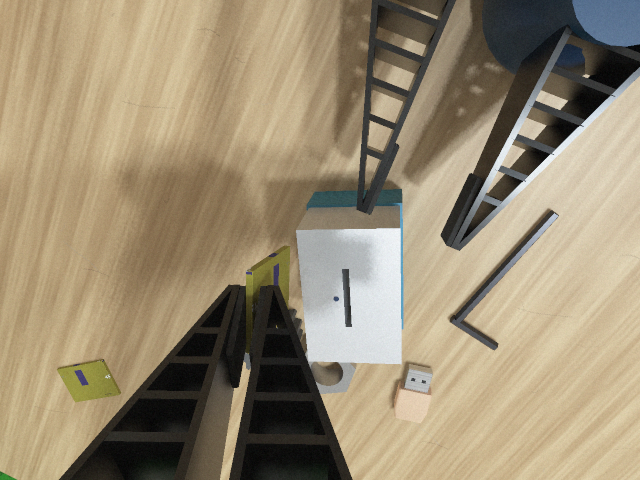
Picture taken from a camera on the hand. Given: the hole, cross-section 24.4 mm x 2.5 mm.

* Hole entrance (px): (347, 298)
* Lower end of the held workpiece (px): (286, 280)
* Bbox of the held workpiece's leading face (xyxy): [282, 245, 290, 314]
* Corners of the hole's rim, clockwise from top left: (341, 269), (348, 269), (351, 327), (345, 327)
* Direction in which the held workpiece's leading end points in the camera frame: [0.25, -0.20, 0.95]
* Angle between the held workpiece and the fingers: 29°

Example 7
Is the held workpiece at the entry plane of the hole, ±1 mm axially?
No
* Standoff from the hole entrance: 15.8 mm
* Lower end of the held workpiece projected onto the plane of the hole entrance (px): (295, 261)

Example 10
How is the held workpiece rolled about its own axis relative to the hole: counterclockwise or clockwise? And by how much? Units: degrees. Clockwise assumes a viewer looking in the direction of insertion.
5° clockwise

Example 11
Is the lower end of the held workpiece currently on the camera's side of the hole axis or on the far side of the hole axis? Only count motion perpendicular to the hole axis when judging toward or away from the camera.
Camera's side

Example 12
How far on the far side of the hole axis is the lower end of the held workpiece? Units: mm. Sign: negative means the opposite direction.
-7.8

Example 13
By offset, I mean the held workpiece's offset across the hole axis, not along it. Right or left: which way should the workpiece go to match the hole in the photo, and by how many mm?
Right, 22.4 mm

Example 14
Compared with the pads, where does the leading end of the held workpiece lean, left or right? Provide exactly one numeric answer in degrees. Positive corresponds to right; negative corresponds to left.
14

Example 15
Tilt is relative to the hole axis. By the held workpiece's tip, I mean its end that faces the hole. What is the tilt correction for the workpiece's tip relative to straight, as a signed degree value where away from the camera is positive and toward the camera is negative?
-7°

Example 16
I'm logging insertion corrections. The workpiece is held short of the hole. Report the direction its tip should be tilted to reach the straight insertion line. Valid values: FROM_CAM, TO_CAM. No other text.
TO_CAM

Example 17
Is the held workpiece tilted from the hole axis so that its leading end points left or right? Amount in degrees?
8° right

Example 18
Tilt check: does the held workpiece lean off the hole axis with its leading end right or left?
Right
